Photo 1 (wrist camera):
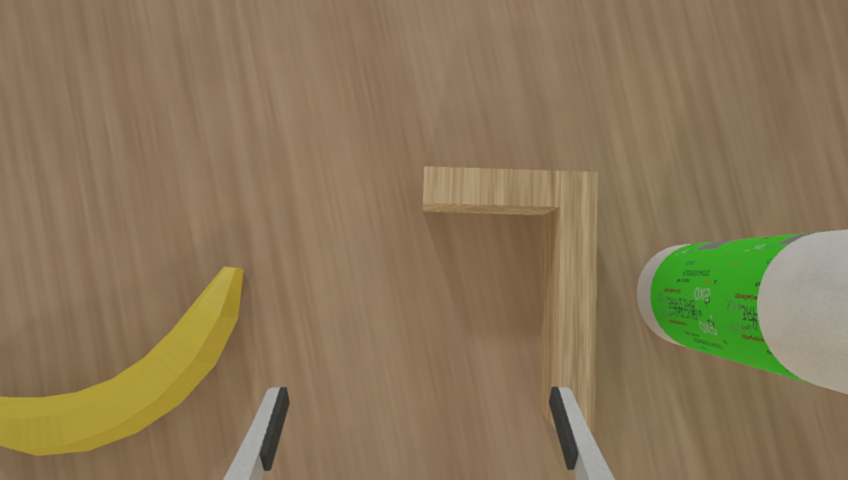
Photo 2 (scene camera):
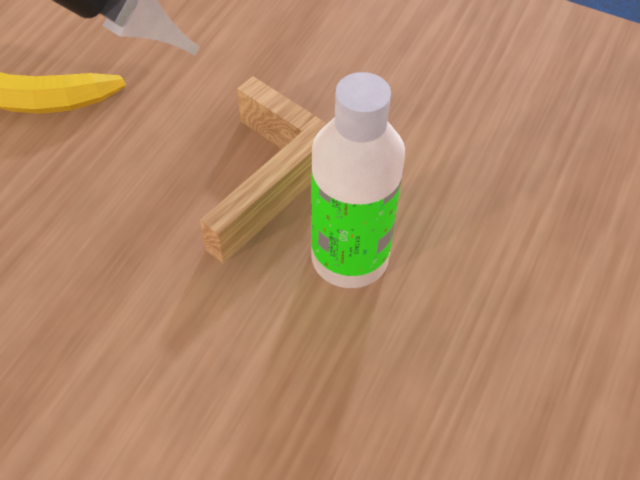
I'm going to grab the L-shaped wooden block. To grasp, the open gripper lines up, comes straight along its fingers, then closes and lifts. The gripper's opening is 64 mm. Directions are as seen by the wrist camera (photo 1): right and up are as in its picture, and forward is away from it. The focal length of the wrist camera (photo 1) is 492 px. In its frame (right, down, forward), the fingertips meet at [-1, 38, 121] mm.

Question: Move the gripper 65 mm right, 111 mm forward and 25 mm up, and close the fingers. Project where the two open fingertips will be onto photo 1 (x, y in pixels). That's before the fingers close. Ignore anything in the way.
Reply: [491, 268] and [627, 268]

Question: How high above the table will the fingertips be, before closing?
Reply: 23 mm

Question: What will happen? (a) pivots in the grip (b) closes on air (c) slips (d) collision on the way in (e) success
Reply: e

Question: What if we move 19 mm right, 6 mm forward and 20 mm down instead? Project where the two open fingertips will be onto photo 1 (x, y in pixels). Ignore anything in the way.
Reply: [371, 465] and [618, 464]

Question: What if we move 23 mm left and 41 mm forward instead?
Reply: [253, 354] and [448, 354]

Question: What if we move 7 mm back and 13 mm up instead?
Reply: [279, 349] and [558, 349]

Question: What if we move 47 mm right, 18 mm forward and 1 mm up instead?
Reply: [474, 370] and [700, 370]

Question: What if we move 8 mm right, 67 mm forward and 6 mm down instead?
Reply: [359, 355] and [527, 354]

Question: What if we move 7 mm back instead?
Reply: [279, 403] and [555, 402]

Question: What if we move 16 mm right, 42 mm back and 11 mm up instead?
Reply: [316, 407] and [715, 406]
